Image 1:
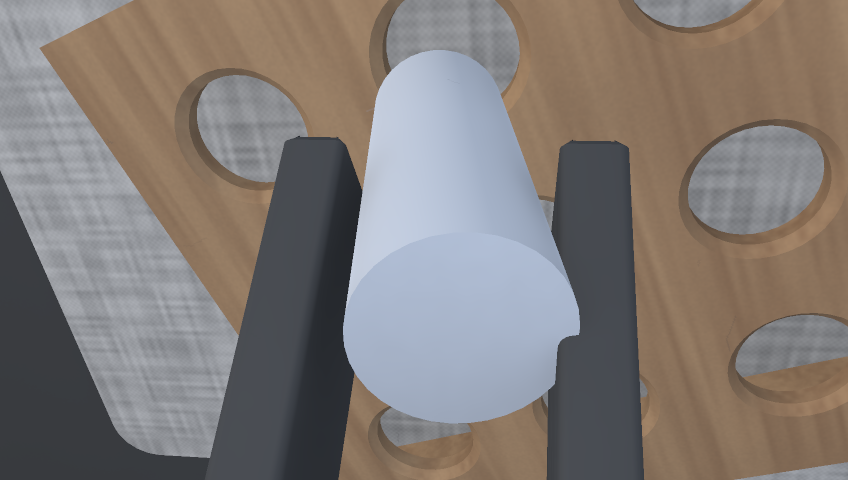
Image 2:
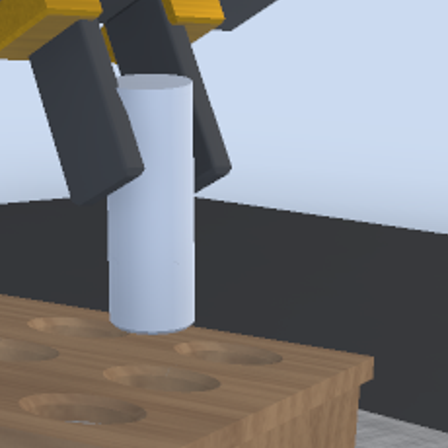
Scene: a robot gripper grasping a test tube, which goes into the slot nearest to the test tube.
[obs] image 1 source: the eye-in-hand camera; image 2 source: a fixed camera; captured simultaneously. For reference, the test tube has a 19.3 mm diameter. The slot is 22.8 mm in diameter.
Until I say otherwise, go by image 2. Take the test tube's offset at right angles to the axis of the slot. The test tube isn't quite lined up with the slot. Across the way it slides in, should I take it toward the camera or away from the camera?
toward
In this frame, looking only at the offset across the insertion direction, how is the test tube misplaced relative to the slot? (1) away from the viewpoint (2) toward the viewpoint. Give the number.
1
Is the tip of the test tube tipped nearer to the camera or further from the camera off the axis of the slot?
Further
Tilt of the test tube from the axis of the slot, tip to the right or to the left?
Right
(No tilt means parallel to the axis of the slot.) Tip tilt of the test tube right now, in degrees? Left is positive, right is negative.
-5.0°
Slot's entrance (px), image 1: (448, 58)
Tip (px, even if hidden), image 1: (438, 112)
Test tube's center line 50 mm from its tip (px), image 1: (457, 298)
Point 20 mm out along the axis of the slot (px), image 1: (432, 102)
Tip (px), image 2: (152, 322)
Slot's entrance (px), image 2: (161, 378)
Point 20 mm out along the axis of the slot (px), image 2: (168, 289)
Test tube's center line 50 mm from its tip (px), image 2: (149, 105)
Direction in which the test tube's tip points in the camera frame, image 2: [0.03, 0.99, 0.16]
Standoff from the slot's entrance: 11.7 mm
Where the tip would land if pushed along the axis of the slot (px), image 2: (148, 373)
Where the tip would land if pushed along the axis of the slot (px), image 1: (447, 86)
